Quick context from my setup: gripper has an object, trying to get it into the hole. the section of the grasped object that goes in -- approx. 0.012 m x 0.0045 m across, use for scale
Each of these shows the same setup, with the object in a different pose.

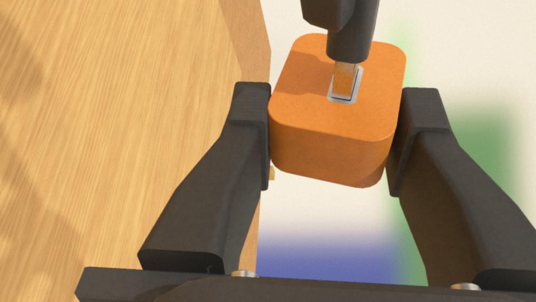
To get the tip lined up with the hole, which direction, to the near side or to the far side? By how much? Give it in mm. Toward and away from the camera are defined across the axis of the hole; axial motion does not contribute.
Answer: 0.0 mm
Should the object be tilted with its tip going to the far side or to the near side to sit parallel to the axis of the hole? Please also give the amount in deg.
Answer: 0.0 degrees
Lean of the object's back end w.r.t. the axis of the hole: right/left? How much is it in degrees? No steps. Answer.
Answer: Right, 0.1 degrees
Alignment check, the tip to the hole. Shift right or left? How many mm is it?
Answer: Right, 0.1 mm
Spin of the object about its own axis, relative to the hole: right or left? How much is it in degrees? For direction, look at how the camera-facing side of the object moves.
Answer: 0.0 degrees
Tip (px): (345,82)
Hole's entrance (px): (345,82)
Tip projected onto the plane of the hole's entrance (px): (345,82)
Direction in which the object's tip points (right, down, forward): [0.04, 0.63, 0.78]

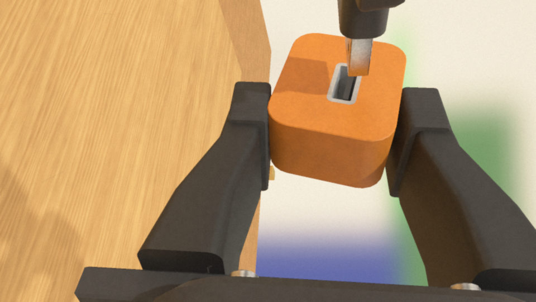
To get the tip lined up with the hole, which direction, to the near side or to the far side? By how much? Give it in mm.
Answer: Far side, 0.2 mm
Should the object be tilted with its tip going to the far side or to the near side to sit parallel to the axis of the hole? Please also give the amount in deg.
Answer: Near side, 5.0 degrees
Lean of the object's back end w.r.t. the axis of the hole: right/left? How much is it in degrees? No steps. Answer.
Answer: Left, 2.0 degrees
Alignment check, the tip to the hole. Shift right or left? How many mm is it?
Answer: Left, 1.7 mm
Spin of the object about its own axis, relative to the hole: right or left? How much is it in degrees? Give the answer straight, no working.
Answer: Right, 14.0 degrees
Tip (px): (356,57)
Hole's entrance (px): (345,82)
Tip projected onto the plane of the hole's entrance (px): (352,84)
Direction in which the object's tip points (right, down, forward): [0.09, 0.56, 0.82]

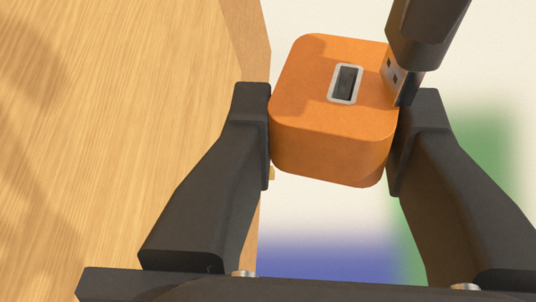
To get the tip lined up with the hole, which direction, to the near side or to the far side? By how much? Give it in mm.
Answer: Far side, 1.2 mm
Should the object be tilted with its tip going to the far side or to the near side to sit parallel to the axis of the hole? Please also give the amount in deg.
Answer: Near side, 0.3 degrees
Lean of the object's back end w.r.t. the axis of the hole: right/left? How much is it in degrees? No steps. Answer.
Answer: Right, 5.9 degrees
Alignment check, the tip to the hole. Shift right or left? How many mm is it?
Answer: Left, 11.6 mm
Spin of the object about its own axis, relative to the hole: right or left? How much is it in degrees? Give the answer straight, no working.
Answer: Right, 22.7 degrees
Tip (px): (394,88)
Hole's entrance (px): (345,82)
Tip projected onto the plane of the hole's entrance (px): (392,93)
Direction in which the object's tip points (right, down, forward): [-0.06, 0.60, 0.80]

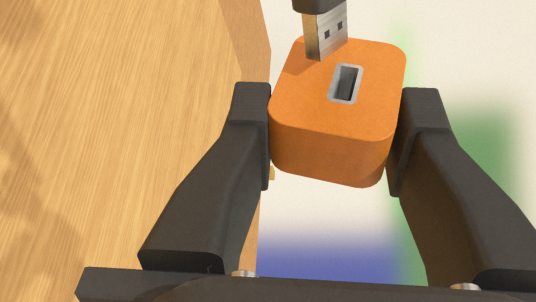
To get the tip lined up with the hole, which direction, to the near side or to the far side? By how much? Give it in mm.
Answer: Near side, 5.9 mm
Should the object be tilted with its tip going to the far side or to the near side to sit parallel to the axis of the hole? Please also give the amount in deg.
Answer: Far side, 12.3 degrees
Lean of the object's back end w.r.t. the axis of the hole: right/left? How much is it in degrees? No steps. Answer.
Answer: Left, 8.3 degrees
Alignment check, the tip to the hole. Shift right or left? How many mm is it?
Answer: Right, 5.2 mm
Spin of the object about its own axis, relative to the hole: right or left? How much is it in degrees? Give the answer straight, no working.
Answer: Left, 23.7 degrees
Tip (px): (327,50)
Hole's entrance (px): (345,82)
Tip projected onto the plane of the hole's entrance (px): (326,65)
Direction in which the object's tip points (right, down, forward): [0.15, 0.78, 0.61]

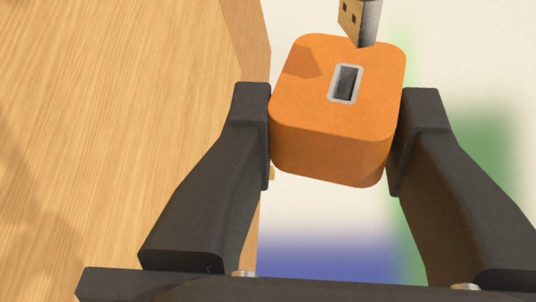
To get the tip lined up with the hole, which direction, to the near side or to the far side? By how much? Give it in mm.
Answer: Near side, 4.4 mm
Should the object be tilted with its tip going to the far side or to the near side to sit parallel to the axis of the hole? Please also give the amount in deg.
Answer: Far side, 4.0 degrees
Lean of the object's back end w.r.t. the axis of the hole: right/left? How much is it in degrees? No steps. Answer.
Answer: Right, 0.1 degrees
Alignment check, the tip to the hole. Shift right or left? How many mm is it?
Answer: Left, 0.8 mm
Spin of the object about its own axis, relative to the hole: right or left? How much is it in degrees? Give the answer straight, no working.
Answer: Right, 32.2 degrees
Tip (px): (355,33)
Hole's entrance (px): (345,82)
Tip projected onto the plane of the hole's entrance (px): (350,71)
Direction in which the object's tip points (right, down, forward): [0.02, 0.68, 0.74]

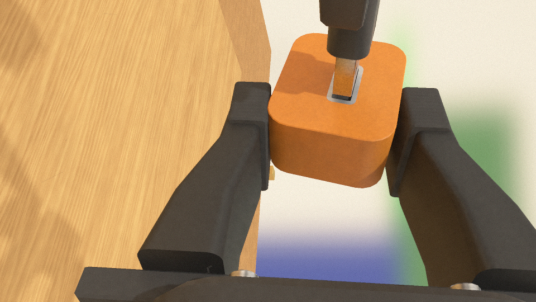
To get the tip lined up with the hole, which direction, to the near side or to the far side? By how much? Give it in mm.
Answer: 0.0 mm
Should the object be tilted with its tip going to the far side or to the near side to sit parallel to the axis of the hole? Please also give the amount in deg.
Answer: 0.0 degrees
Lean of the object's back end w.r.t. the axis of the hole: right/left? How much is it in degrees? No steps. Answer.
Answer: 0.0 degrees
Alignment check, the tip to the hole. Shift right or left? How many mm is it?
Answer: 0.0 mm
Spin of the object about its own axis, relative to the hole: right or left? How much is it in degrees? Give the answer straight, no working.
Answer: 0.0 degrees
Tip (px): (345,79)
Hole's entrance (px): (345,82)
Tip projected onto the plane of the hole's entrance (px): (345,82)
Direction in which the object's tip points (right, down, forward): [0.04, 0.63, 0.78]
